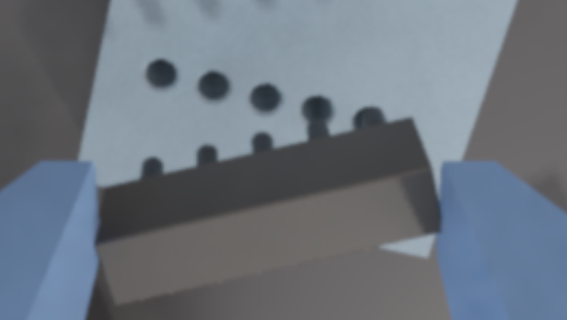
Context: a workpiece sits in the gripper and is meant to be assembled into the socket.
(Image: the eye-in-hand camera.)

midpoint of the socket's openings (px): (265, 98)
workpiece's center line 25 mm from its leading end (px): (269, 228)
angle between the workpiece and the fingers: 2°
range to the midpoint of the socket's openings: 16.7 cm
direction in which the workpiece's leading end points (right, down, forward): [-0.04, -0.39, 0.92]
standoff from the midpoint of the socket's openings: 10.8 mm
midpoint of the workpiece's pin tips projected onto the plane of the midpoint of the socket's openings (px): (262, 112)

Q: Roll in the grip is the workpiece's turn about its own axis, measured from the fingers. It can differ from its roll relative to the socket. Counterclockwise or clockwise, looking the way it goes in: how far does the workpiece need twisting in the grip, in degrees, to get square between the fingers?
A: clockwise, 13 degrees

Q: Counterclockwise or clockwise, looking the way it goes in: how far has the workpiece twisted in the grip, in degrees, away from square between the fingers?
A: counterclockwise, 13 degrees

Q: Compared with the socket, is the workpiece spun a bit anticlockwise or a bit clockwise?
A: anticlockwise

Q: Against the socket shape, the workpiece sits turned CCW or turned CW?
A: CCW

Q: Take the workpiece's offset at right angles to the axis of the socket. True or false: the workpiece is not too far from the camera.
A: False

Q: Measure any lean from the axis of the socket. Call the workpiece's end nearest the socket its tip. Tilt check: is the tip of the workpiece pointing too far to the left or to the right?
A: left

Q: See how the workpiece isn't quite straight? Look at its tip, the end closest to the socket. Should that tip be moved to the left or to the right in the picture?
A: Right

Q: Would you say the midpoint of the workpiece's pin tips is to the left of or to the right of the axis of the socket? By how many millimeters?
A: left, 0.4 mm
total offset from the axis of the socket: 2.2 mm
